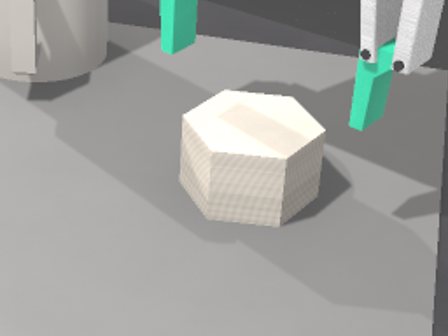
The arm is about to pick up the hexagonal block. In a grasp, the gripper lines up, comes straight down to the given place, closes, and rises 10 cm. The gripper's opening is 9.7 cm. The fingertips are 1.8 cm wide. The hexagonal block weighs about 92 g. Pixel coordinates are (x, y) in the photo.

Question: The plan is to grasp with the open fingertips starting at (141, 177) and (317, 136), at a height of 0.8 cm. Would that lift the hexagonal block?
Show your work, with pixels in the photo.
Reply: Way in: clear.
The fingers overlap it by 2.8 cm from their tips.
Width at the pads: 5.7 cm
Once gripped, the pads press on it head-on.
Weight: about 92 g
Center of mass: (251, 156), 1.8 cm horizontally from the middle of where it's gripped
The pads can hold that.
Answer: Yes.
